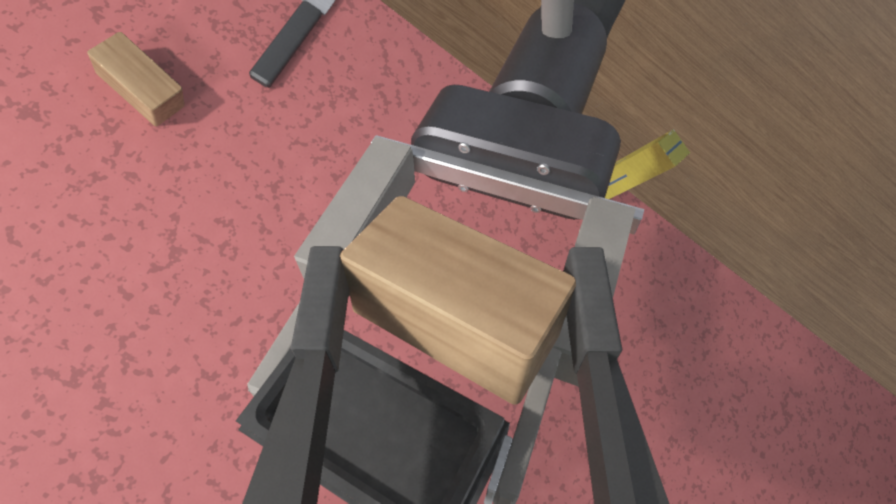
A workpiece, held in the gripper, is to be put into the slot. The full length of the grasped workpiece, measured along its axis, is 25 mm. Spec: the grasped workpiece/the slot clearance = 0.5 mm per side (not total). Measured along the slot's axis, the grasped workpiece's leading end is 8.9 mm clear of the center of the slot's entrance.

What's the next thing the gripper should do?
Tilt the workpiece's rear end 5° left and 6° to the near side, pivoting on its leading end. Twist it 3° counterclockwise, as seen from its rear end. Move the workpiece 30.7 mm left and 16.5 mm to the near side. Then slide it straight in.
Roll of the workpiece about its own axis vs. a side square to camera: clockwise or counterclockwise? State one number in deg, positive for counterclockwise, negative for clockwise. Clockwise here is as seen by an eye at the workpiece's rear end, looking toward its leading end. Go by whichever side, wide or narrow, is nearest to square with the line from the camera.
-30
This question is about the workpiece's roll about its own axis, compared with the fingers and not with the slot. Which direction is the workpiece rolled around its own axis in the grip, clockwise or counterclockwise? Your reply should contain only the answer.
clockwise
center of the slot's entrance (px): [368, 419]
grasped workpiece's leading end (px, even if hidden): [454, 321]
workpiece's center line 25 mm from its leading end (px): [456, 267]
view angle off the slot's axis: 18°
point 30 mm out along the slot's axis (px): [346, 385]
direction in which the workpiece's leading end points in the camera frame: [-0.01, 0.64, 0.77]
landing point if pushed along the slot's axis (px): [455, 333]
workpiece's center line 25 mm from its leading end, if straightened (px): [451, 278]
